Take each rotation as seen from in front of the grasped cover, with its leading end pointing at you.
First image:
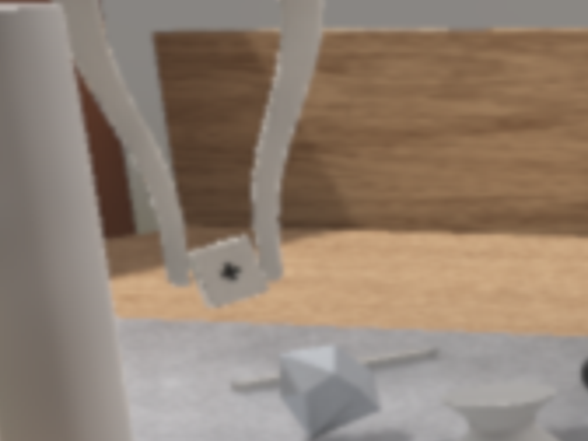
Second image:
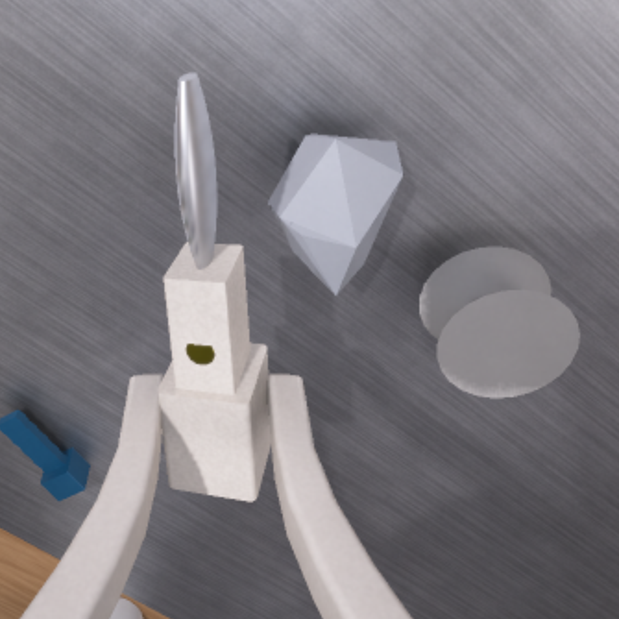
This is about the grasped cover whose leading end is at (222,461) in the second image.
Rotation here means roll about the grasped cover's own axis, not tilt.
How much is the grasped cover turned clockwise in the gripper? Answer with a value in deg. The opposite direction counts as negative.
-15
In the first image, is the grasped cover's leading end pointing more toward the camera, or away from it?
toward
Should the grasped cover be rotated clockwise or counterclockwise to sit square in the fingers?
clockwise
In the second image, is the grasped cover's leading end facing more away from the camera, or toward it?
away
